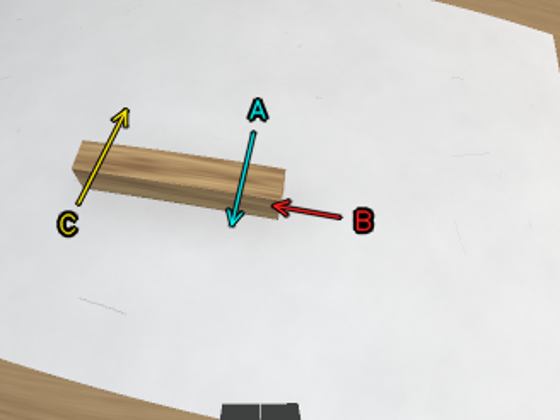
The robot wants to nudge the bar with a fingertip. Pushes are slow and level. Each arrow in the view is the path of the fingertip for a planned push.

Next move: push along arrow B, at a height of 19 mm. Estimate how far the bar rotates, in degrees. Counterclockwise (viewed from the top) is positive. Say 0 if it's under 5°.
0
